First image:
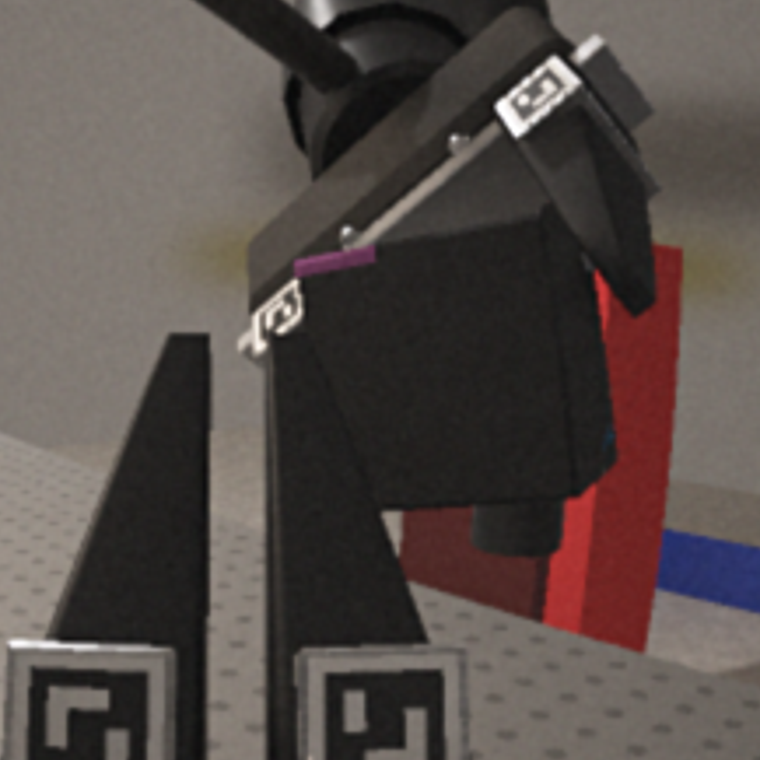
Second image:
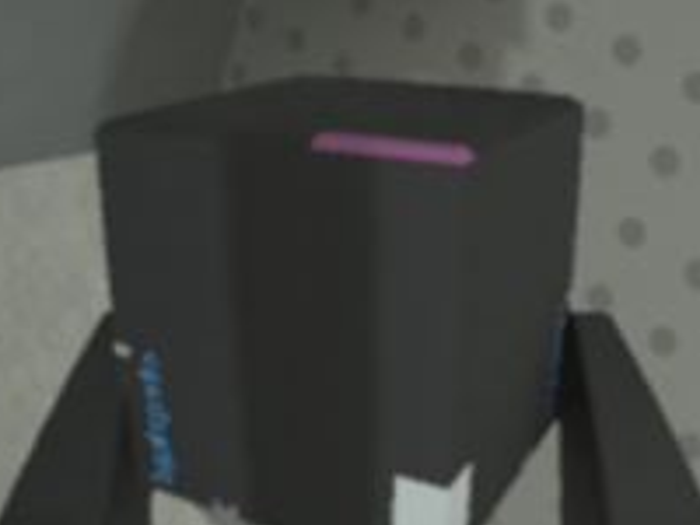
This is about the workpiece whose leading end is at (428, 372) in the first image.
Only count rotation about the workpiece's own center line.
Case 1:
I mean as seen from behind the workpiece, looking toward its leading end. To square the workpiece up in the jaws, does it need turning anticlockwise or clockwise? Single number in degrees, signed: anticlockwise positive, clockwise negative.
-28
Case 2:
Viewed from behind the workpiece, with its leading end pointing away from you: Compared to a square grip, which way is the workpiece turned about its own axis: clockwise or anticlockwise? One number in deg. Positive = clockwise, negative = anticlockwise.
-28
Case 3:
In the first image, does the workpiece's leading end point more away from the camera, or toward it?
Toward
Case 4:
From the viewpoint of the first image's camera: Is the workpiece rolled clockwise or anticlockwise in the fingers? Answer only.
Clockwise
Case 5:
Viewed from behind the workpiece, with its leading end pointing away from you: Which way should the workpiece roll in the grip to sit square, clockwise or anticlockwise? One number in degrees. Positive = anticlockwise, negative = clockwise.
-28
